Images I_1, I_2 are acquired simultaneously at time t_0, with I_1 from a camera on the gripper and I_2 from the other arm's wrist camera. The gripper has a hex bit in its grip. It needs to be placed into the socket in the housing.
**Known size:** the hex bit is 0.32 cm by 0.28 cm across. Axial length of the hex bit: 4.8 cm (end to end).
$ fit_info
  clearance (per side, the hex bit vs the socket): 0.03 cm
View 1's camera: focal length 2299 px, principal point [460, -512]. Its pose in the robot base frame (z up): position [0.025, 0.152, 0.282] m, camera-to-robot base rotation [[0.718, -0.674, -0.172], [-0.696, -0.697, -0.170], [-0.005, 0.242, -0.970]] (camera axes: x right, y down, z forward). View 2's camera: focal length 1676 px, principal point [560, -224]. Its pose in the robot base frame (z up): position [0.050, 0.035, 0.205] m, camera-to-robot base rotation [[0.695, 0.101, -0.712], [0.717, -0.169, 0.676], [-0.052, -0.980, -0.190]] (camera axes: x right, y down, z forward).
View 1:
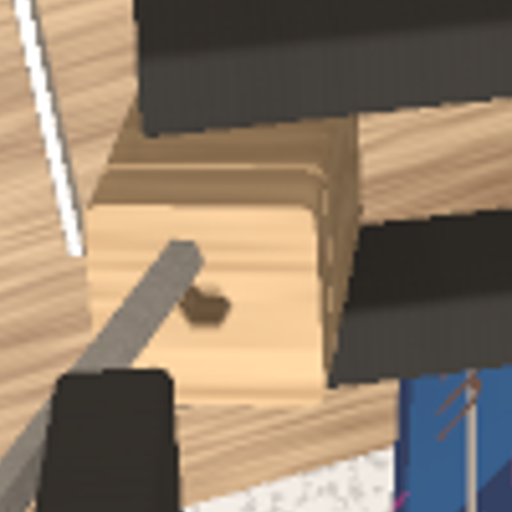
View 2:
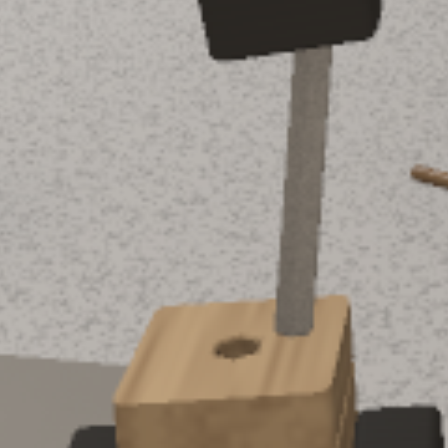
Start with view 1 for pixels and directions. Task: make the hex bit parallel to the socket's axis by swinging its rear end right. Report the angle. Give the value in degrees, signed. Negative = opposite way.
10
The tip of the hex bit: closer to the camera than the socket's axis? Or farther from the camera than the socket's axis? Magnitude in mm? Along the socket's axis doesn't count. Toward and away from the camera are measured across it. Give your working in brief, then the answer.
View 1: tip at [184, 257], socket at [204, 306]
View 2: tip at [293, 331], socket at [238, 346]
Let g be the gap along the axis, d the offset away from view 1's camera, and s the offset to the right in view 1
s ≈ -2.4 mm
In view 1 it looks -2.7 mm out along the axis: 0.57 g + 0.82 d + 0.01 s = -2.7
In view 2 it looks 0.5 mm out along the axis: 0.91 g + 0.21 d - 0.36 s = 0.5
Solving: g = 0.4 mm, d = -3.6 mm
Answer: Closer, 3.6 mm
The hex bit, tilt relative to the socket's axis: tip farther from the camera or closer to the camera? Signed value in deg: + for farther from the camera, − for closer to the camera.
4
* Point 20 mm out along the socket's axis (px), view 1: [146, 496]
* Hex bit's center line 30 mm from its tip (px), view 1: [8, 491]
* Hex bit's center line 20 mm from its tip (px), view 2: [311, 72]
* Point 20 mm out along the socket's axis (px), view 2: [218, 93]
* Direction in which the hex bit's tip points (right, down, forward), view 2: [-0.07, 1.00, -0.02]
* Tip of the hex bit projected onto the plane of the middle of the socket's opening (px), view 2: [293, 336]
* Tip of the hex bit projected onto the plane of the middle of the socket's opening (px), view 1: [185, 254]
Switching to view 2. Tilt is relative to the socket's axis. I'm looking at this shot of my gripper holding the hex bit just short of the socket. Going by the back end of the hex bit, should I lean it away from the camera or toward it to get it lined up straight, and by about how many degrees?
Toward the camera, 7°
